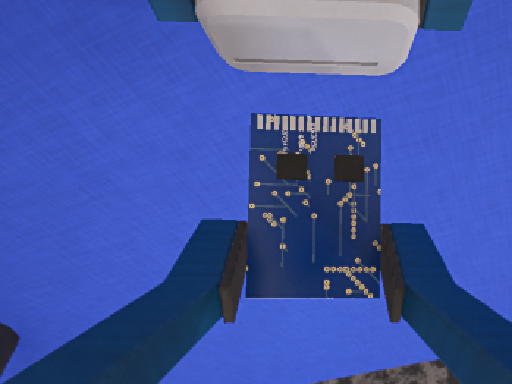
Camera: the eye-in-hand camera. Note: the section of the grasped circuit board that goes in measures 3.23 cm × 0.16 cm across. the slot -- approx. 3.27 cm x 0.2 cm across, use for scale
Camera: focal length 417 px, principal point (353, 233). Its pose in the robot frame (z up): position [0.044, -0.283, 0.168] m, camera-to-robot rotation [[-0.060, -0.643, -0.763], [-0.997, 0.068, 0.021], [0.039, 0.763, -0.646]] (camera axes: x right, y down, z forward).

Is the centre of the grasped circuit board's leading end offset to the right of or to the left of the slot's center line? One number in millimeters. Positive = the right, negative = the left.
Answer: 2.9
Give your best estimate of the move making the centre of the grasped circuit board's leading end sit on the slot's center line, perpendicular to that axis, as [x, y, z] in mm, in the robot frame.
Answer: [8.0, 1.6, 5.8]
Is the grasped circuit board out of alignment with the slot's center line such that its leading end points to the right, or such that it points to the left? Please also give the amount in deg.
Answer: 0.0°
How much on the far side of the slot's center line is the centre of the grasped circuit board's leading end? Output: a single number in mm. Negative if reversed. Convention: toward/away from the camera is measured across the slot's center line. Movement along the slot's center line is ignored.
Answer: 9.6
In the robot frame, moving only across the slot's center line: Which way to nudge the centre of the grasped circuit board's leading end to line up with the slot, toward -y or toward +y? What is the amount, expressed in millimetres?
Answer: 1.6 mm +y
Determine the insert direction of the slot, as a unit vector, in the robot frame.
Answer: [0.59, -0.08, -0.80]
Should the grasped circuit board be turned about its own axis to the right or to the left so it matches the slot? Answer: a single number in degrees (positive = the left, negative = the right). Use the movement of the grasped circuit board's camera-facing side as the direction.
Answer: 2.9
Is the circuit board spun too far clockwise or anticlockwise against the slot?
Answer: clockwise
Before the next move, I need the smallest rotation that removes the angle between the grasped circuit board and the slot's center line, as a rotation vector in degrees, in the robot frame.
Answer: [0, 0, 0]
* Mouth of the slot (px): (305, 62)
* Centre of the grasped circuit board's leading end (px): (317, 116)
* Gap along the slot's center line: 9.1 mm
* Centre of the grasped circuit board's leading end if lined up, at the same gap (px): (305, 101)
